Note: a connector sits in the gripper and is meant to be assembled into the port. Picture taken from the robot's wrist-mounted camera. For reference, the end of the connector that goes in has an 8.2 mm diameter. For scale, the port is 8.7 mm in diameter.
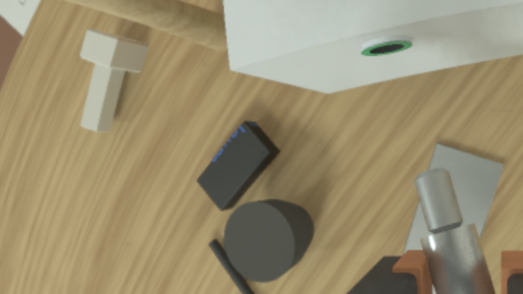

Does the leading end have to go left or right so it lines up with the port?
Left

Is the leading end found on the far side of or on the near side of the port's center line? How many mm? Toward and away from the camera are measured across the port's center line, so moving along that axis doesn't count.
Near side, 8.2 mm

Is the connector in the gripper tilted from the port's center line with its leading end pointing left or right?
Left

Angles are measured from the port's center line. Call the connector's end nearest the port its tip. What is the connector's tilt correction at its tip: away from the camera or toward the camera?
The tip needs 9.9° toward the camera.

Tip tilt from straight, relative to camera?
9.9° away from the camera.

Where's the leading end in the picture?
(430, 171)

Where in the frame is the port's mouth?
(386, 48)

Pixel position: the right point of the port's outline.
(404, 45)

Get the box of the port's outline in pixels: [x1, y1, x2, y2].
[369, 43, 404, 53]

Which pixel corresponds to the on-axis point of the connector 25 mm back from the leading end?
(461, 278)

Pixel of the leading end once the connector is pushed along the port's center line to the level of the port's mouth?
(407, 37)
